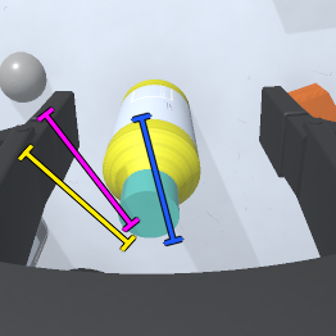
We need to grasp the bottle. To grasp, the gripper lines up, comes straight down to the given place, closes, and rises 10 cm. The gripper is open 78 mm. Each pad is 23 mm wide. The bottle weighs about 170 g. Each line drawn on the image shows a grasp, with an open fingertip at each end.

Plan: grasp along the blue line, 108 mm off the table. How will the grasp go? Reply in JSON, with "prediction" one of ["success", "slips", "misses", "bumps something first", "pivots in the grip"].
{"prediction": "success"}
